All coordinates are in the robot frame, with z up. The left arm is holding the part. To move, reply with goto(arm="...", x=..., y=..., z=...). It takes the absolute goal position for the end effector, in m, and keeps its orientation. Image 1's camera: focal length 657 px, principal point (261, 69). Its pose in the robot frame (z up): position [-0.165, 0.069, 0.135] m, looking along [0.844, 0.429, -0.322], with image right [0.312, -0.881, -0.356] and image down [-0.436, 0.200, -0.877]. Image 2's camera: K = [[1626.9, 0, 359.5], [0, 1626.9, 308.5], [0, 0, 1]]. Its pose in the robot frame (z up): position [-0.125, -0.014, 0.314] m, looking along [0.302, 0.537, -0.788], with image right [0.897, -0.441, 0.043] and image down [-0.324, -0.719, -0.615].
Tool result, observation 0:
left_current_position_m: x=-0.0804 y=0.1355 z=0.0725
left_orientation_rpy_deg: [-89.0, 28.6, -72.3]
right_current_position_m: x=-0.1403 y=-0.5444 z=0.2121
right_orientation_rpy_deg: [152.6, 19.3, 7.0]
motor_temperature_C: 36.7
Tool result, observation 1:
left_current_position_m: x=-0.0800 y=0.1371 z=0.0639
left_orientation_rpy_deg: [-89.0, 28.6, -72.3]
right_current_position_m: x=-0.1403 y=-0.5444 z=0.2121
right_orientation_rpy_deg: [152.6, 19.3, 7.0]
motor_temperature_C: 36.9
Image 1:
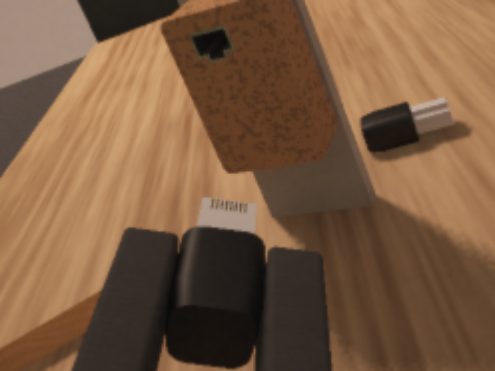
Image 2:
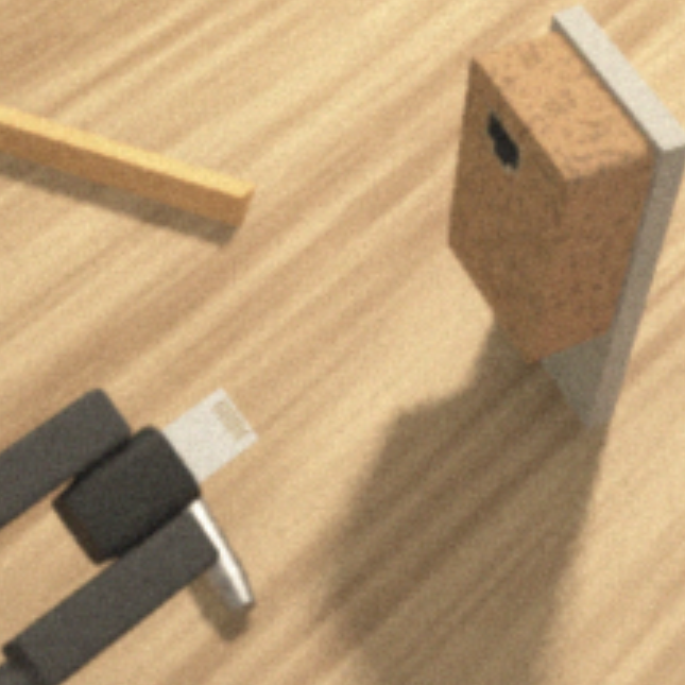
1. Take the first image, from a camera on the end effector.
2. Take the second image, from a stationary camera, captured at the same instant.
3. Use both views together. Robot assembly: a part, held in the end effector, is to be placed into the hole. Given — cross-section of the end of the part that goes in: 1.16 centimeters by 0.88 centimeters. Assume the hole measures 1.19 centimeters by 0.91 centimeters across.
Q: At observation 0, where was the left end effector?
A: x=-0.0804 y=0.1355 z=0.0725

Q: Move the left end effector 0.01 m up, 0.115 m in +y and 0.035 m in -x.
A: goto(arm="left", x=-0.1150, y=0.2521, z=0.0739)

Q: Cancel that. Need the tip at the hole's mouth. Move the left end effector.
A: goto(arm="left", x=-0.0096, y=0.1651, z=0.0802)
